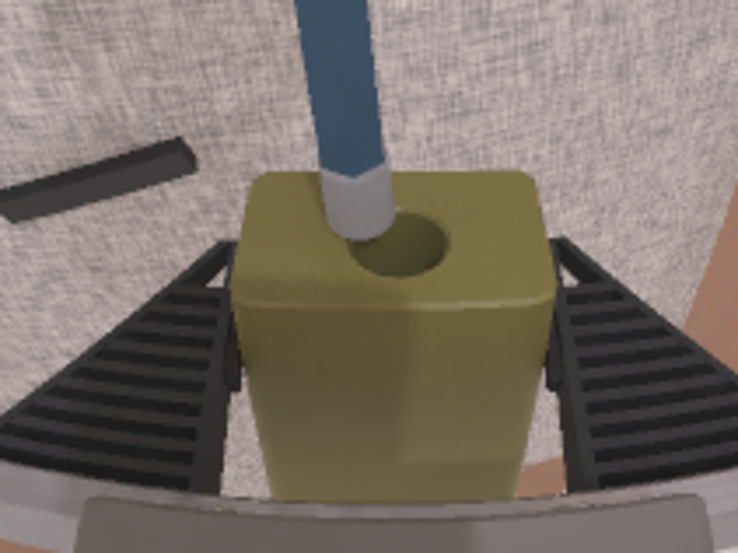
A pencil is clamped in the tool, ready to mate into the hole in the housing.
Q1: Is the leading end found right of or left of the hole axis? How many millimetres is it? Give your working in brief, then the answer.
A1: Leading end at (361, 219), hole at (399, 240)
Gap along the axis ≈ 1.4 mm
Pushed straight in, it lands at (362, 227)
Its miss has a component of 36.8 px left
Scale that way ≈ 7.83 px/mm
Offset = 36.8 / 7.83 = 4.7 mm
So: 4.7 mm left
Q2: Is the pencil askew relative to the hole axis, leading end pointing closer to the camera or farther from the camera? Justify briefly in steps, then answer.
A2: If it were straight, the pencil would be seen about 46° from end-on
It's seen about 41° from end-on
Its tail end leans 46 - 41 = 5° closer to the camera, so its leading end points farther from the camera
So: Farther
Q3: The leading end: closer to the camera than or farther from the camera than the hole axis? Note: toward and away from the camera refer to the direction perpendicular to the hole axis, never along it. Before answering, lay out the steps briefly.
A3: Leading end at (361, 219), hole at (399, 240)
Gap along the axis ≈ 1.4 mm
Pushed straight in, it lands at (362, 227)
Its miss has a component of 14.0 px farther from the camera
Scale that way ≈ 5.27 px/mm
Offset = 14.0 / 5.27 = 2.7 mm
So: Farther
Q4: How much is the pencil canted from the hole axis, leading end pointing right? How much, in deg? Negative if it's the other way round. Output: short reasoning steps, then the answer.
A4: Leading end at (361, 219)
30 mm back along its center line: (337, 42)
If it were straight, that would be at (356, 28)
The difference has a component of 18.3 px left
At about 9.07 px/mm, that's 18.3 / 9.07 = 2.0 mm
Its tail end leans asin(2.0 / 30) = 4° that way, so its leading end points right
So: 4
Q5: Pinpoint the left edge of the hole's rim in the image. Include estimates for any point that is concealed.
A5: (350, 241)
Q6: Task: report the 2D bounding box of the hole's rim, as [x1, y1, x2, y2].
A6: [350, 209, 447, 274]
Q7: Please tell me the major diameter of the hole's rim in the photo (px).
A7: 97
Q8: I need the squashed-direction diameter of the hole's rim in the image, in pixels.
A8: 65
